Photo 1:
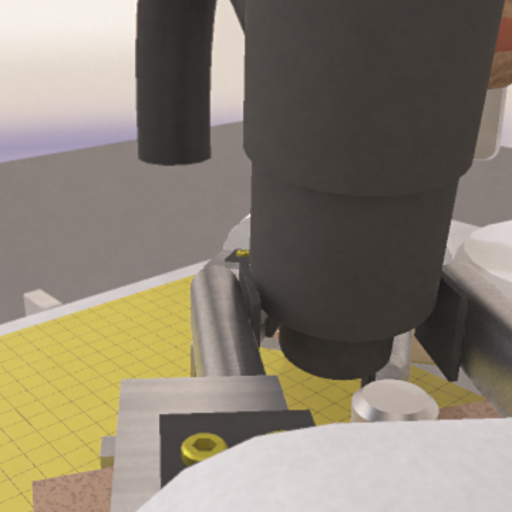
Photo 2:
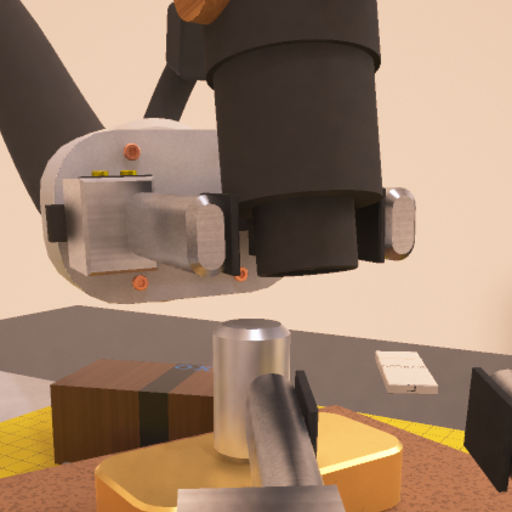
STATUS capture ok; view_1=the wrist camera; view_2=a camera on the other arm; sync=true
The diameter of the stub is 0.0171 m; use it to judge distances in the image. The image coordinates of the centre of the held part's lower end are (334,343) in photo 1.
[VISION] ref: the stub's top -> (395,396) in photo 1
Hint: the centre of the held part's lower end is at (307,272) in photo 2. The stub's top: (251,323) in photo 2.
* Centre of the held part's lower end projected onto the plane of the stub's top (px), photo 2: (306,322)
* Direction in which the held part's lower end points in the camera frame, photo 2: [0.08, 1.00, 0.04]
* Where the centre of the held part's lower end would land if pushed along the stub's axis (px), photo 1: (332,391)
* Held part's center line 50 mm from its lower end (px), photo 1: (359,106)

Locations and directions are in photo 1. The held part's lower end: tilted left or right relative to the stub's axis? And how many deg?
Left, 3 degrees
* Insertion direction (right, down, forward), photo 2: [0.00, 0.98, 0.22]
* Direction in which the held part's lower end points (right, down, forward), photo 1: [0.01, 0.86, 0.52]
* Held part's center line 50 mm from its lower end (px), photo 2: (290,42)
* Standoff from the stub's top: 11.1 mm

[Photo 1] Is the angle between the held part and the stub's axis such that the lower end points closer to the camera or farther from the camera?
Farther

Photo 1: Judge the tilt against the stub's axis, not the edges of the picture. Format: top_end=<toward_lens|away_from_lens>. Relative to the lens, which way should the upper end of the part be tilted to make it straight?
top_end=away_from_lens
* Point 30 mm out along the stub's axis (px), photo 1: (405,258)

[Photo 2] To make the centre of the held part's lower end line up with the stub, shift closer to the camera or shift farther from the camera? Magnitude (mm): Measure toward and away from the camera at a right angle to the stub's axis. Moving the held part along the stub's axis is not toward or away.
Closer, 2.7 mm
